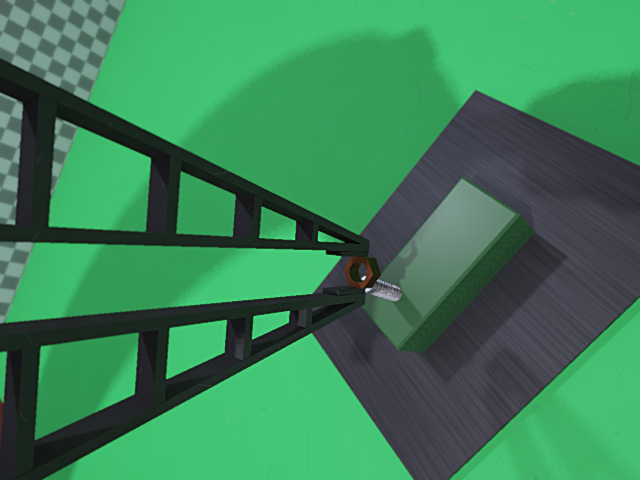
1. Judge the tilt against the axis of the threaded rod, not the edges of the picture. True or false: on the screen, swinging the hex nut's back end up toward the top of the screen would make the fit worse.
False

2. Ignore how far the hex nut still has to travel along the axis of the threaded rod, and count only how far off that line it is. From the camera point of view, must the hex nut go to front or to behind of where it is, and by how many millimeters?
To behind, 6.3 mm

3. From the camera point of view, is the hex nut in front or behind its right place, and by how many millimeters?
In front, 6.3 mm

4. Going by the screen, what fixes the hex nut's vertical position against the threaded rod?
Bring it lower

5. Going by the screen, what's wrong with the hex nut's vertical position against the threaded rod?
It's high

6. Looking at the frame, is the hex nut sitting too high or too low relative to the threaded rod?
Too high
